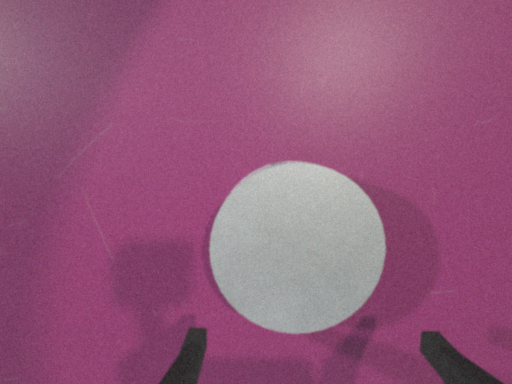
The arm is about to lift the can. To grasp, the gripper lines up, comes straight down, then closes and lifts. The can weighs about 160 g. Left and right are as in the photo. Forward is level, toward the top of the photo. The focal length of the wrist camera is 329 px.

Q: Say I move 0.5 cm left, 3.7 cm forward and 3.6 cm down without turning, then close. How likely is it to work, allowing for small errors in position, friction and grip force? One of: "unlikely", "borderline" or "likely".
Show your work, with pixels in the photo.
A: Open fingertips: [206, 238] and [383, 240]
Their height above the table: 1.3 cm
Way in: clear.
The fingers overlap it by 2.2 cm from their tips.
Width at the pads: 8.4 cm
Once gripped, the pads press on it head-on.
Weight: about 160 g
Center of mass: [293, 241], 0.1 cm horizontally from the middle of where it's gripped
The pads can hold that.
Answer: likely

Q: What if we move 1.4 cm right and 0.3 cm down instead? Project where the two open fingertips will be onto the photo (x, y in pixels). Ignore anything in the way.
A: [238, 334] and [447, 337]

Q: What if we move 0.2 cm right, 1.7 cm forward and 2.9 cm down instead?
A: [218, 277] and [399, 280]
